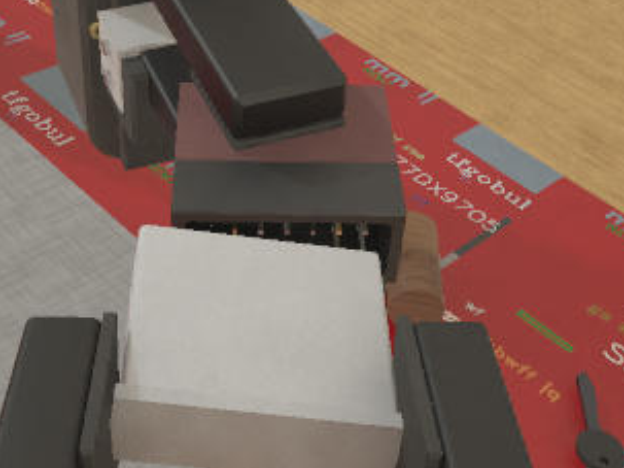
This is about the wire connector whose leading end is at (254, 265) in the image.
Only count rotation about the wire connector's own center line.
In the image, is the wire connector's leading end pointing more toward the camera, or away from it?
Away
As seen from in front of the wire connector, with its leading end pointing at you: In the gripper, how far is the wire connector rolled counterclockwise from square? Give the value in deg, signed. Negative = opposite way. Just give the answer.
8
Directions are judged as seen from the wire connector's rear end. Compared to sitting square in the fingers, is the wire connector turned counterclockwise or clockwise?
Clockwise
